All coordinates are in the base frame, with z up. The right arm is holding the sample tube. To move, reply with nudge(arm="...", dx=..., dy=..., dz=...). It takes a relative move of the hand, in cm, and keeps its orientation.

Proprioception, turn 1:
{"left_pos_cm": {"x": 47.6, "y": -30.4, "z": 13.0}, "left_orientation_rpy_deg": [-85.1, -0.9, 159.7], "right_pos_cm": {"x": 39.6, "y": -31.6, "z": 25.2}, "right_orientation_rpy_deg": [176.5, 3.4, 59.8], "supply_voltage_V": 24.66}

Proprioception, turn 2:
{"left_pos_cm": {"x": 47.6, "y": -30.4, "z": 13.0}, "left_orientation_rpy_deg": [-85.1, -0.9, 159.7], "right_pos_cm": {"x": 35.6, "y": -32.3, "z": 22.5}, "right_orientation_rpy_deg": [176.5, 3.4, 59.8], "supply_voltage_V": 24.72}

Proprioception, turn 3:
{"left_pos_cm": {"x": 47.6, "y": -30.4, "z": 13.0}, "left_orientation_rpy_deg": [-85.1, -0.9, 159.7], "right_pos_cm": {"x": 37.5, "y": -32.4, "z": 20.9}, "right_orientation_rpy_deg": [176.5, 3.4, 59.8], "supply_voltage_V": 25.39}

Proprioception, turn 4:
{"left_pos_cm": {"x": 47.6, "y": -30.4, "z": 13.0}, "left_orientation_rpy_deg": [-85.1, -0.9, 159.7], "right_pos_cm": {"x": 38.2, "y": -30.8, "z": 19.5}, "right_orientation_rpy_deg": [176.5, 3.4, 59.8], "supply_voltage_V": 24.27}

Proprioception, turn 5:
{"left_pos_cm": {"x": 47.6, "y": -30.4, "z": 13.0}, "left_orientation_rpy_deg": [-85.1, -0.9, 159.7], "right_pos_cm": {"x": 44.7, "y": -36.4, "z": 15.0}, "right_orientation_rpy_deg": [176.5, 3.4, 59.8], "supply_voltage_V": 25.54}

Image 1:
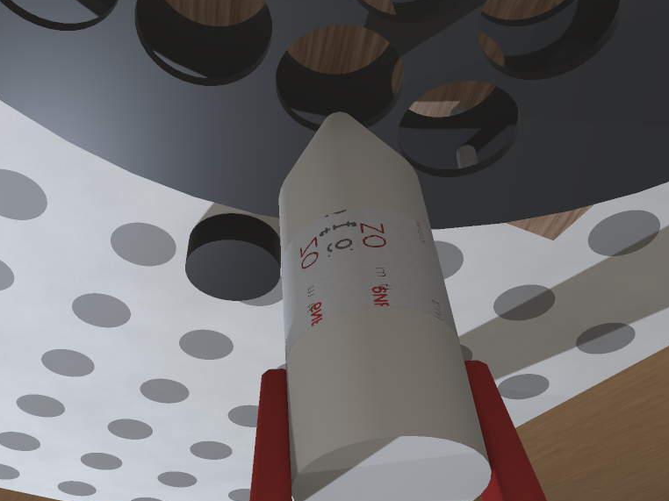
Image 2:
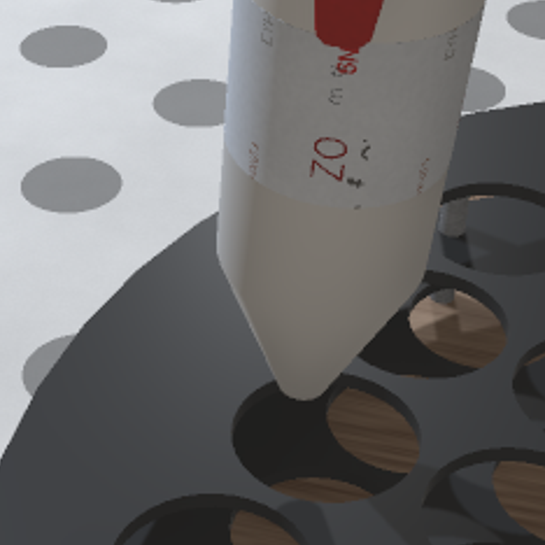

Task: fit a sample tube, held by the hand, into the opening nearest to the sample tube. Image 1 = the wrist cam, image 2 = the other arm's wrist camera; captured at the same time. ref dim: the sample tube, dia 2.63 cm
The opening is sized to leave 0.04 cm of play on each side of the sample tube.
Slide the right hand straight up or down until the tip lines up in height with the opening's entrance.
nudge(arm="right", dx=0.0, dy=0.0, dz=-0.9)
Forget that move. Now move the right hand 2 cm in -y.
nudge(arm="right", dx=0.0, dy=-2.0, dz=0.0)
